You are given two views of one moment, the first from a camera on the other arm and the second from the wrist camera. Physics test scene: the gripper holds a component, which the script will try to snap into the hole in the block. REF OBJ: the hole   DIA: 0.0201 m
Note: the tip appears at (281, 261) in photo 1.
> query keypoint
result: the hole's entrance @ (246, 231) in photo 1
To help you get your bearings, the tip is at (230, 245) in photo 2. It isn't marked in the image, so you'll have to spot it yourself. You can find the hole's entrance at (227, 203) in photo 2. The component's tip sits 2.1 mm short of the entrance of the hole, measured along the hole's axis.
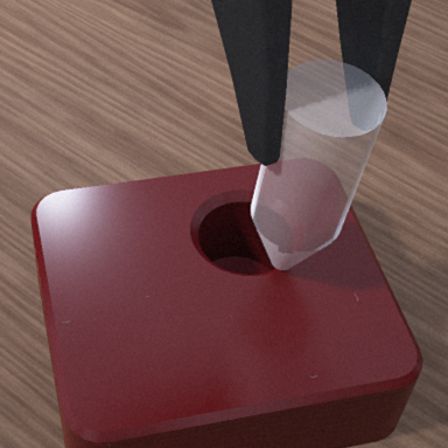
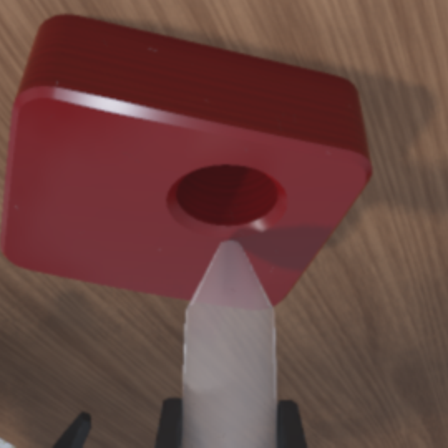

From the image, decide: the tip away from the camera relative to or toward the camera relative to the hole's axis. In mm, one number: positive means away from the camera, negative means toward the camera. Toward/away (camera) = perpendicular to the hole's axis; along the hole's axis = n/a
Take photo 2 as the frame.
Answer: 11
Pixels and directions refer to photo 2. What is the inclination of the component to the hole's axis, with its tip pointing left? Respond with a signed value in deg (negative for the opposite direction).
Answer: 0.3
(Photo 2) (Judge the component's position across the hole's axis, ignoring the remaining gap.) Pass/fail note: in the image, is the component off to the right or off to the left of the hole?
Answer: Off to the right
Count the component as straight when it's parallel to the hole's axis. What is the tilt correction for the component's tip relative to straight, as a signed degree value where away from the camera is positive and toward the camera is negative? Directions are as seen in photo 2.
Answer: +5.1°
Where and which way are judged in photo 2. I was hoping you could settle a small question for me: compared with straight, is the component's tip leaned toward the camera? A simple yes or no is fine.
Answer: Yes
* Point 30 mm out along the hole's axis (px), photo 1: (262, 123)
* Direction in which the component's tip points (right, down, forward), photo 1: [-0.08, 0.60, 0.80]
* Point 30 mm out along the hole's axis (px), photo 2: (225, 342)
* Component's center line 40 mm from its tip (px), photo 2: (229, 436)
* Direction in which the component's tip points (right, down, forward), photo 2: [0.02, -0.72, 0.70]
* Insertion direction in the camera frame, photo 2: [0.03, -0.65, 0.76]
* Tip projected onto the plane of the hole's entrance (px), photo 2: (230, 237)
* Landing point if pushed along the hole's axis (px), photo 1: (280, 268)
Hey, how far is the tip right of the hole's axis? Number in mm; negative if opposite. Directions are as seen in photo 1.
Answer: 8
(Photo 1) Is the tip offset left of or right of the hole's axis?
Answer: Right
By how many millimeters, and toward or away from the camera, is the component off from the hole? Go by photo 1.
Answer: 8 mm toward the camera.
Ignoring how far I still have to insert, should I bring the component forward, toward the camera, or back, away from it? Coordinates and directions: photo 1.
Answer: I should bring it back.
